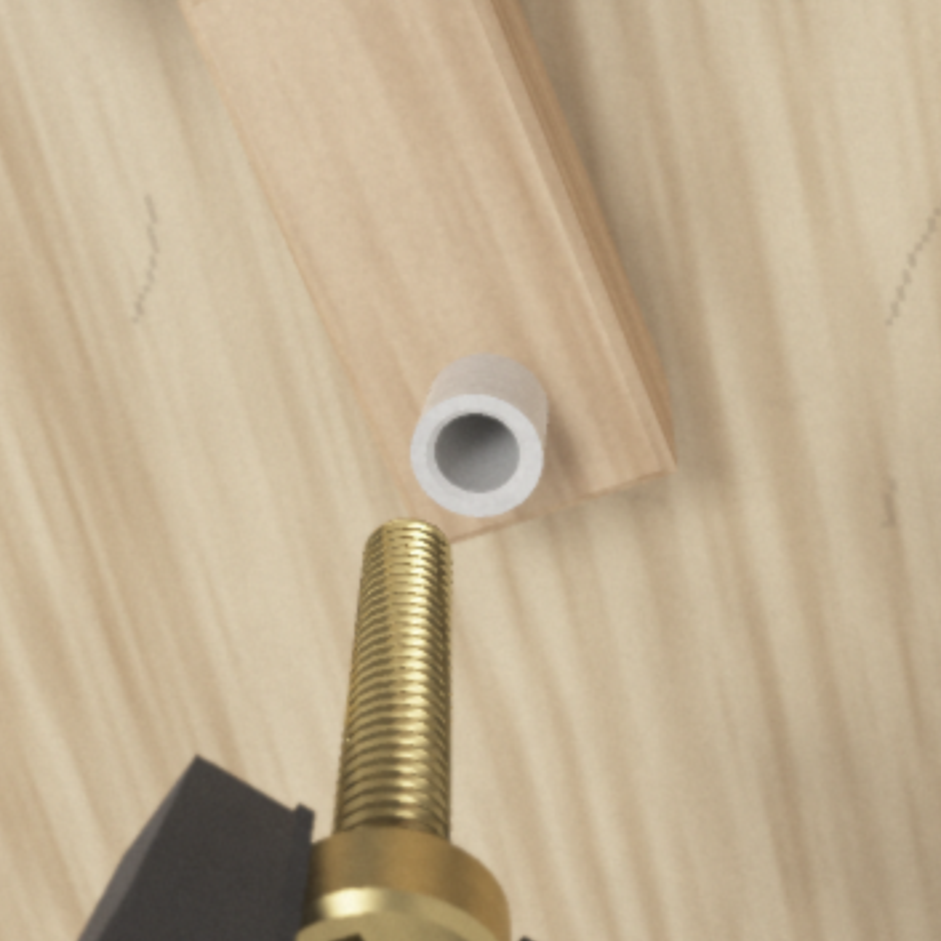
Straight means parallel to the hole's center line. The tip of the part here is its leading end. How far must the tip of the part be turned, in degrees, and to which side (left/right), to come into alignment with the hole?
8 degrees, right

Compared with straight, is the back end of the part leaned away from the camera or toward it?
Away from the camera

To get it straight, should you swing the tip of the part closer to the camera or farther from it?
farther

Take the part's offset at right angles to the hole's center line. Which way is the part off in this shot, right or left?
It's off to the left.

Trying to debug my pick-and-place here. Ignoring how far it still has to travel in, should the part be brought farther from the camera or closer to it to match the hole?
Farther

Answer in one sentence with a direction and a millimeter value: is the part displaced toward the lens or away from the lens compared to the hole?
It is displaced 0.8 mm toward the lens.
